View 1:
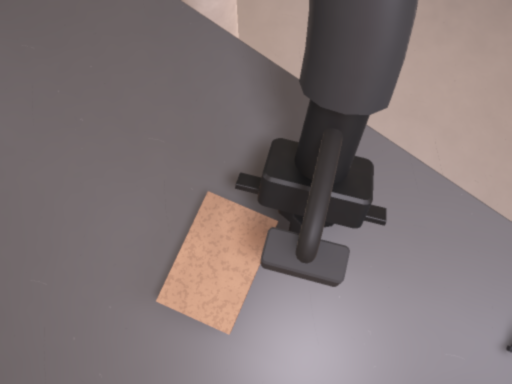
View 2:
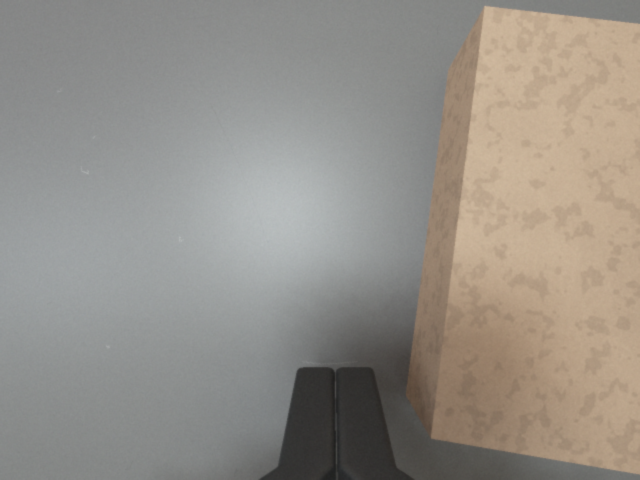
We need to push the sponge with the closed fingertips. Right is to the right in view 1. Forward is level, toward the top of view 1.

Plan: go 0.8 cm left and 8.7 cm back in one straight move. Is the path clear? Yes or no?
Yes
